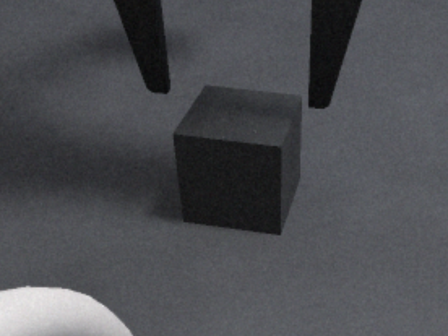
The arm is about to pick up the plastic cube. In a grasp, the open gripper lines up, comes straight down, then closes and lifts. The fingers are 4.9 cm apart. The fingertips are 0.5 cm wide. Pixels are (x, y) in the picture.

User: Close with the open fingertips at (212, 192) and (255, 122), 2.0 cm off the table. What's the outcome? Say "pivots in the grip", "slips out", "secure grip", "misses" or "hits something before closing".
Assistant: secure grip
